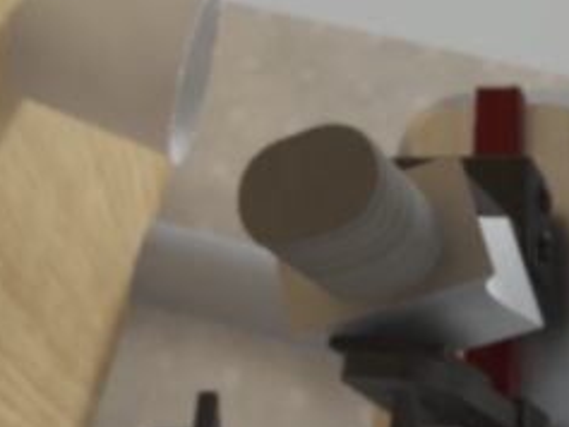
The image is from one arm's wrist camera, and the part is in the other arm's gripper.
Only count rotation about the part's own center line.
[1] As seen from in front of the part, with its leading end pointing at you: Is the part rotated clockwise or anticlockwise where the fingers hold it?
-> anticlockwise
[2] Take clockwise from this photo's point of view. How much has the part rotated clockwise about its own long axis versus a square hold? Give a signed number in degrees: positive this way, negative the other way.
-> -20
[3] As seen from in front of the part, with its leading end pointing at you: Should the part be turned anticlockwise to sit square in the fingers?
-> no
